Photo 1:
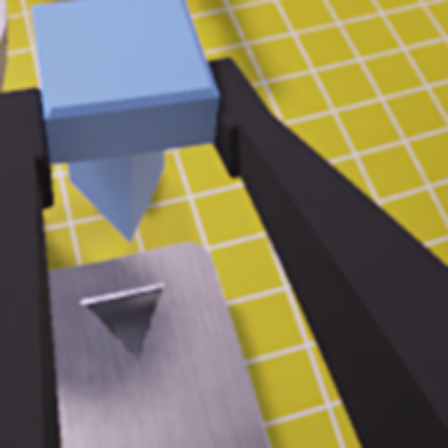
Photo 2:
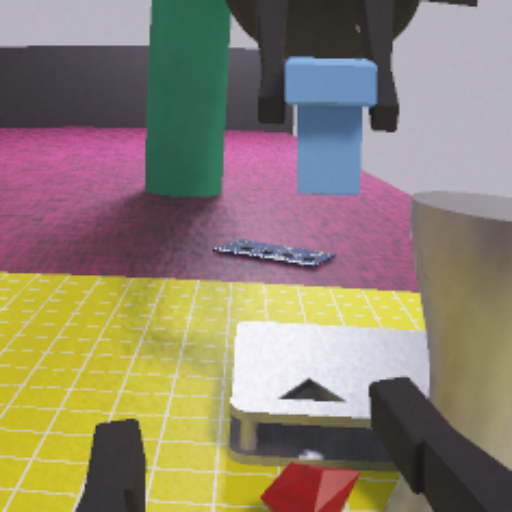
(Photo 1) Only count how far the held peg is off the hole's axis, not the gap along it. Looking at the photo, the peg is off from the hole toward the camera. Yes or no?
Yes
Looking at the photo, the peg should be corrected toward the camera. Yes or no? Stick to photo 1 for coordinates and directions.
No
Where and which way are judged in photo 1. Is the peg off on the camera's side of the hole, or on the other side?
the camera's side
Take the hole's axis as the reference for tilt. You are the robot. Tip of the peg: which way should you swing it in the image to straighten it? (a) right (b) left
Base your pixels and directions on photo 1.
a
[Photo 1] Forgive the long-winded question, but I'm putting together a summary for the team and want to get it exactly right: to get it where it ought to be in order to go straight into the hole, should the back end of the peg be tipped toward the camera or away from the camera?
Toward
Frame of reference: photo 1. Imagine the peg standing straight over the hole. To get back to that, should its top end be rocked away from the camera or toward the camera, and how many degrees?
Toward the camera, 4 degrees.
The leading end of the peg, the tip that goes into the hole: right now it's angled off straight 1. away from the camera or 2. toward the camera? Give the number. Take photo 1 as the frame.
2
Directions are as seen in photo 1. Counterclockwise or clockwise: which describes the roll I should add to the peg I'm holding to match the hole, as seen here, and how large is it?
Counterclockwise, 3°.
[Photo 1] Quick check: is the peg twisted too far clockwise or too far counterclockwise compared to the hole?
clockwise
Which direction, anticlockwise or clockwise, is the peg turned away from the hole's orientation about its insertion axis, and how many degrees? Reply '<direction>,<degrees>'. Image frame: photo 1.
clockwise,3
